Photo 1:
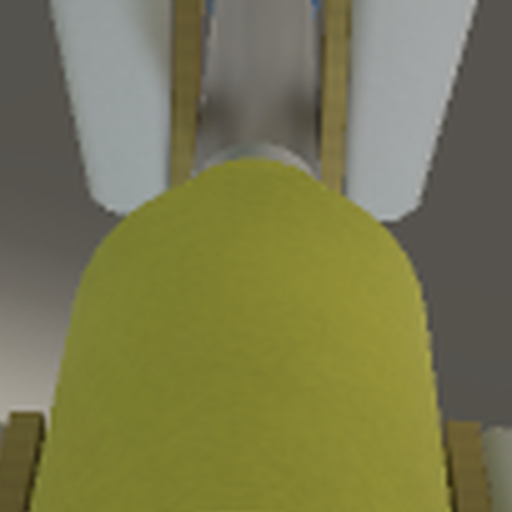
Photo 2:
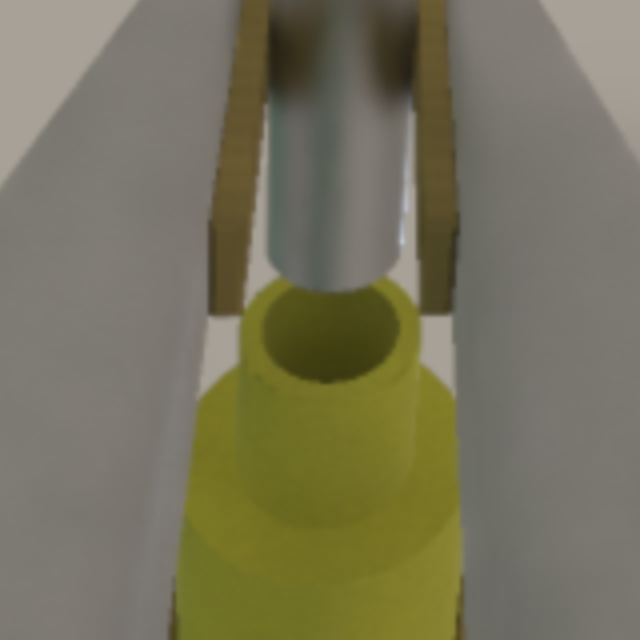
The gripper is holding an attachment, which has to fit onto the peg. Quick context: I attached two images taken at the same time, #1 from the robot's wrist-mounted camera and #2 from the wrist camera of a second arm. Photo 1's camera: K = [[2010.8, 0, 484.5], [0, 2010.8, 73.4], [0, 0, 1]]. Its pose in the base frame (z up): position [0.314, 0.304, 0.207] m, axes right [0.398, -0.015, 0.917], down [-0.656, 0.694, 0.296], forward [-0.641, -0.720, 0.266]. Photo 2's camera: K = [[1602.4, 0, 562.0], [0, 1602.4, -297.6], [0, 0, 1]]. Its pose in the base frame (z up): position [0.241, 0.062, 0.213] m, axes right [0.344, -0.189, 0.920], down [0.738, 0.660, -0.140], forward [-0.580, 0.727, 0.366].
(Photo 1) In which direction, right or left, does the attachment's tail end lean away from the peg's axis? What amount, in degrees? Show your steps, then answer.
Leading end at (253, 245)
30 mm back along its center line: (245, 446)
If it were straight, that would be at (246, 416)
The difference has a component of 0.0 px left
At about 15.32 px/mm, that's 0.0 / 15.32 = 0.0 mm
Its tail end leans asin(0.0 / 30) = 0° that way
So: 0 degrees
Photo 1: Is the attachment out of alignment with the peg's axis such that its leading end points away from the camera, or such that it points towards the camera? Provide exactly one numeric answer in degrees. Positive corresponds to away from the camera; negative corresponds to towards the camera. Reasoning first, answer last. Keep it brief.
Leading end at (253, 245)
30 mm back along its center line: (245, 446)
If it were straight, that would be at (246, 416)
The difference has a component of 30.5 px away from the camera
At about 13.78 px/mm, that's 30.5 / 13.78 = 2.2 mm
Its tail end leans asin(2.2 / 30) = 4° that way, so its leading end points towards the camera
So: -4
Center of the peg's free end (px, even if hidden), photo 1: (255, 210)
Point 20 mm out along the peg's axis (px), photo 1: (251, 307)
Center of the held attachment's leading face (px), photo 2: (330, 328)
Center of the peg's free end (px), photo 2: (333, 255)
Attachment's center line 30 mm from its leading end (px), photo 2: (320, 569)
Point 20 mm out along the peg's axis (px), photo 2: (326, 443)
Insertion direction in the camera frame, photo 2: [0.08, -0.93, -0.35]
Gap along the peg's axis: 7.5 mm
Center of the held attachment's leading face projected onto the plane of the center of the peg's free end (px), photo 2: (334, 255)
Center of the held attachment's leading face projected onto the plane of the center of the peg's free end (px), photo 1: (255, 211)
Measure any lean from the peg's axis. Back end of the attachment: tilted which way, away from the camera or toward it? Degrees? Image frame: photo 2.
Away from the camera, 4°
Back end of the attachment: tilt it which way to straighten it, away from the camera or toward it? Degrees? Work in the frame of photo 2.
Toward the camera, 4°
